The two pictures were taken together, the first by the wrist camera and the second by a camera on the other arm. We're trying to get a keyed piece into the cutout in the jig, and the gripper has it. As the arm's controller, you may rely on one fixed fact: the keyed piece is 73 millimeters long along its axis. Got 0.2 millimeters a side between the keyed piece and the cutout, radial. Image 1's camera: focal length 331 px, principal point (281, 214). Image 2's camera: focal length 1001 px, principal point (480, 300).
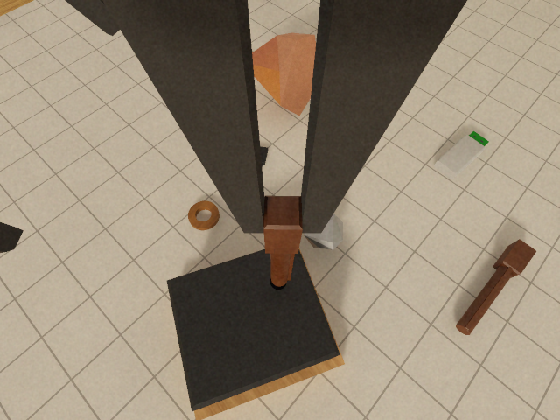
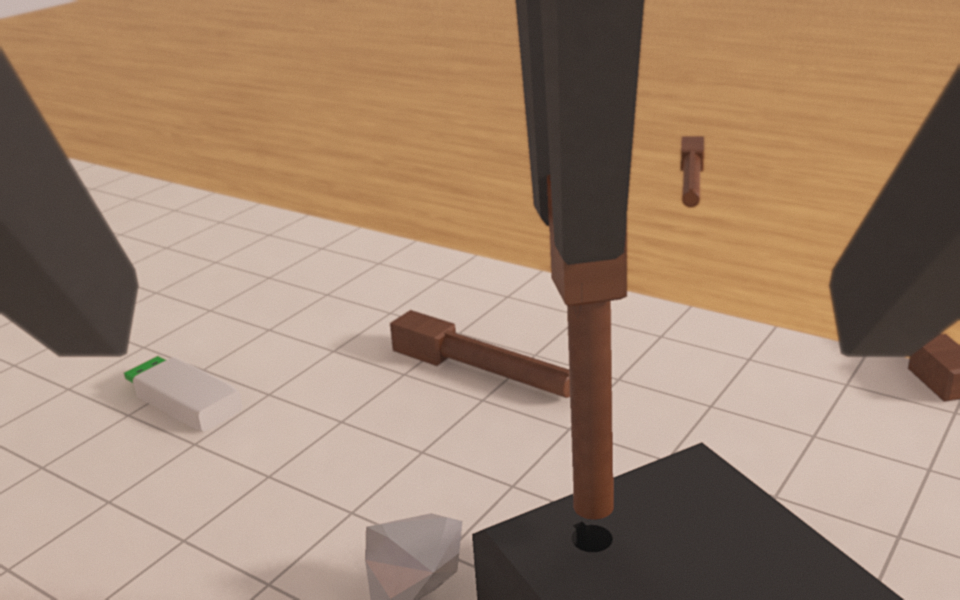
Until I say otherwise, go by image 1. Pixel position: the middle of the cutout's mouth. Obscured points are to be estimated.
(278, 281)
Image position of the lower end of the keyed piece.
(279, 278)
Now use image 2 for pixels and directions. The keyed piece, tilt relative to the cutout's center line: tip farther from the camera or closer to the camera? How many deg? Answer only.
1° closer
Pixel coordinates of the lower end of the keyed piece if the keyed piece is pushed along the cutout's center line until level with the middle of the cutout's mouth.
(593, 536)
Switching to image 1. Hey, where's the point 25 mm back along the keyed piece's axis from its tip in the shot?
(280, 262)
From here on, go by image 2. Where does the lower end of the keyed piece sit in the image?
(593, 507)
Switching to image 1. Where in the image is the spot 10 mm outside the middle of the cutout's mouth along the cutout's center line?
(278, 276)
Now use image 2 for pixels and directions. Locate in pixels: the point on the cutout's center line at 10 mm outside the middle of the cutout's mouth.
(591, 501)
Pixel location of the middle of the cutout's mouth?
(592, 538)
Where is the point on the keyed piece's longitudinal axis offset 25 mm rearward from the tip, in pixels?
(591, 407)
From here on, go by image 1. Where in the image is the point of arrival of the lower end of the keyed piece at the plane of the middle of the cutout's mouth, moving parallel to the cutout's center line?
(279, 282)
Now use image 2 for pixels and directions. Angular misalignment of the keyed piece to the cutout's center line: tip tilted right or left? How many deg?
1° right
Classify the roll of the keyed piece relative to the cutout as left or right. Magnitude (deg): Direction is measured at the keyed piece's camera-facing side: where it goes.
19° left
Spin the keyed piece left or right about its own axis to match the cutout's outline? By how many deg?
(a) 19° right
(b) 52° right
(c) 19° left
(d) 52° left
a
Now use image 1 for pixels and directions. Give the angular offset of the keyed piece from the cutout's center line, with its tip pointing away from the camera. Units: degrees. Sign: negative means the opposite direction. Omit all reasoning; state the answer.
0
